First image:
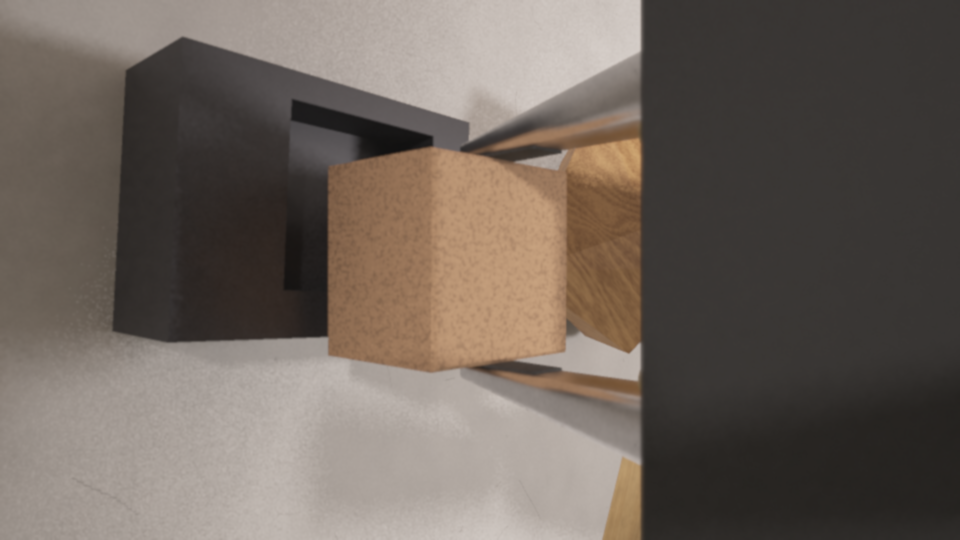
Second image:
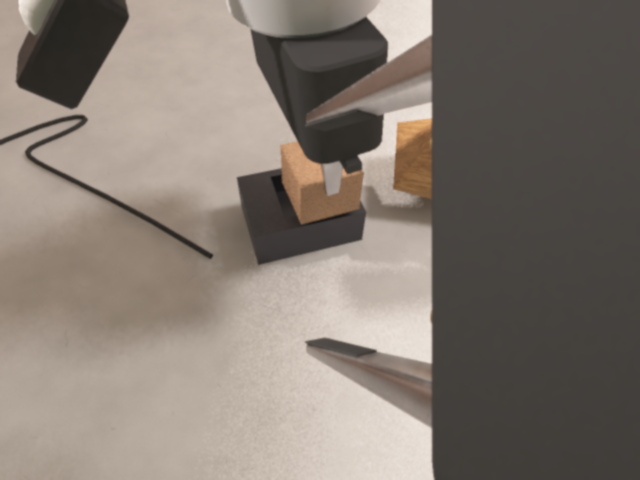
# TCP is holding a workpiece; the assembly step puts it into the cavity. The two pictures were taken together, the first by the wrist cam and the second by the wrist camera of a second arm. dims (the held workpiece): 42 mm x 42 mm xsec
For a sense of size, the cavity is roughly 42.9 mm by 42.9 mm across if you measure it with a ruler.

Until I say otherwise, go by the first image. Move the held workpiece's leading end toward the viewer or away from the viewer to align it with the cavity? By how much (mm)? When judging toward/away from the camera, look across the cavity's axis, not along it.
4.5 mm toward
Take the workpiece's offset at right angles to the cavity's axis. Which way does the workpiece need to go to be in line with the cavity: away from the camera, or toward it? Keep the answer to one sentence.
It needs to go toward the camera.
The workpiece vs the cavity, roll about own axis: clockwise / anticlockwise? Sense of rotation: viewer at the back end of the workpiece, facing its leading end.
anticlockwise
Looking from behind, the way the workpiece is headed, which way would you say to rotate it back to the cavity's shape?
Clockwise.
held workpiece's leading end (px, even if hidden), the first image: (399, 261)
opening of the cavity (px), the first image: (366, 205)
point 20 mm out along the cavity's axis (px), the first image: (419, 199)
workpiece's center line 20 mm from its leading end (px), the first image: (456, 261)
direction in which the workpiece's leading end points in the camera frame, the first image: [-0.72, 0.00, 0.69]
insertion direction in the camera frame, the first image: [-0.72, 0.00, 0.69]
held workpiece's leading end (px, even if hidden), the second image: (319, 196)
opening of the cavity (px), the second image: (305, 190)
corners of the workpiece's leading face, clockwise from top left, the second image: (283, 183), (335, 170), (357, 209), (302, 223)
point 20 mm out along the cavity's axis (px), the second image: (305, 170)
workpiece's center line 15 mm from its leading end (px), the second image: (320, 180)
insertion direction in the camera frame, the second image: [-0.02, 0.62, 0.79]
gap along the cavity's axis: 6.0 mm
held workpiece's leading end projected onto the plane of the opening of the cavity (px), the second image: (319, 201)
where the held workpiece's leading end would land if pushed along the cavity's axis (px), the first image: (384, 261)
